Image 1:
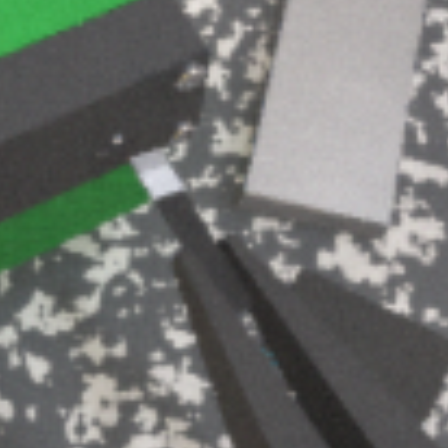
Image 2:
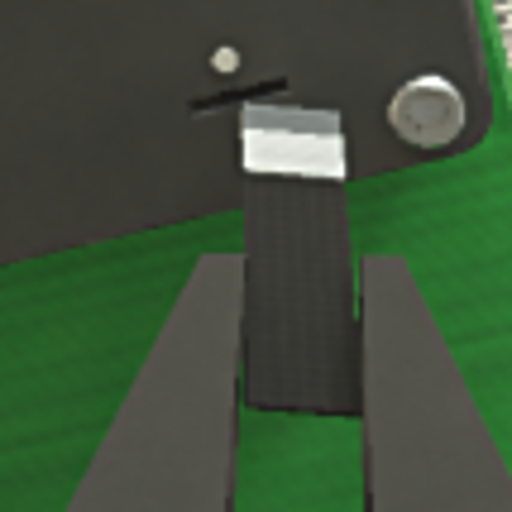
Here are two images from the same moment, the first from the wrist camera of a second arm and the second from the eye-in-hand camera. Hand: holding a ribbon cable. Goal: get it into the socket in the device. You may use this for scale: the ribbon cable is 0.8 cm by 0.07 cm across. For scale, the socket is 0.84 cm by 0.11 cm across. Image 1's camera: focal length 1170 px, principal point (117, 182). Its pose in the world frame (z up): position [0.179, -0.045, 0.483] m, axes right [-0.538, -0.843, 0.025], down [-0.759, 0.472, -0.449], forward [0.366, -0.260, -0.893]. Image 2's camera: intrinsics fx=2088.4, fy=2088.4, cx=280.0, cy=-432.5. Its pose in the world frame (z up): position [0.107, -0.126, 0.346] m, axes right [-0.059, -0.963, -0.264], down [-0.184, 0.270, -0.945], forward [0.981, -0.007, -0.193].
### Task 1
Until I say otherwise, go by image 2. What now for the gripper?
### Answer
Swing the ribbon cable's rear end 2 deg to the left and 3 deg toward the viewer, pivoting on its tip. Roll it 22 deg anticlockwise, as seen from its rear end. Move the ribbon cable 4.6 mm to the left and 0.8 mm away from the viewer. Then guide it straight in.
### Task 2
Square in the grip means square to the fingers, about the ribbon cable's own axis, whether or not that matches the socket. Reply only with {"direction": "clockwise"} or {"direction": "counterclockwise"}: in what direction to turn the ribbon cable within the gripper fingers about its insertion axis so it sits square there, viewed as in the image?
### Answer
{"direction": "counterclockwise"}
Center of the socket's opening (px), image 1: (116, 148)
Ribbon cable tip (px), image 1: (144, 154)
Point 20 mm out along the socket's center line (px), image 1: (163, 226)
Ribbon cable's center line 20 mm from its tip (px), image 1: (193, 234)
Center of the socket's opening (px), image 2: (237, 97)
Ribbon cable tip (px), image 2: (290, 111)
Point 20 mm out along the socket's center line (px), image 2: (226, 217)
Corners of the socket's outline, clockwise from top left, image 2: (188, 103), (283, 80), (286, 91), (191, 115)
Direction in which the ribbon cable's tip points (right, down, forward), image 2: [-0.02, -0.26, 0.97]
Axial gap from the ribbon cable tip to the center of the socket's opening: 3.6 mm
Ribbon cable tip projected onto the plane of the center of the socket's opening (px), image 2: (291, 92)
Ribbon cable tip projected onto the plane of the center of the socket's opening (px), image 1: (135, 140)
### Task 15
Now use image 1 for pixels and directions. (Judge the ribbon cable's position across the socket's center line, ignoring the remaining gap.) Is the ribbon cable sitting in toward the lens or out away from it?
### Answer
out
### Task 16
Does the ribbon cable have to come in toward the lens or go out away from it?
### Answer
in
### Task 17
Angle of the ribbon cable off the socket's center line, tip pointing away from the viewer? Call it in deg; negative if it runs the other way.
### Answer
-4
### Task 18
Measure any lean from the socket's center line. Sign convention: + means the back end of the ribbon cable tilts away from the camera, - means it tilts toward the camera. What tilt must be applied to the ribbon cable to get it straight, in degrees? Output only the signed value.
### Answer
-4
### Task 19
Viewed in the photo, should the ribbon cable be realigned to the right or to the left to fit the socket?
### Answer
Left
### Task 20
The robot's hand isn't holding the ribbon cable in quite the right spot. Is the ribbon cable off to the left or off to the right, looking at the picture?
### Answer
It's off to the right.
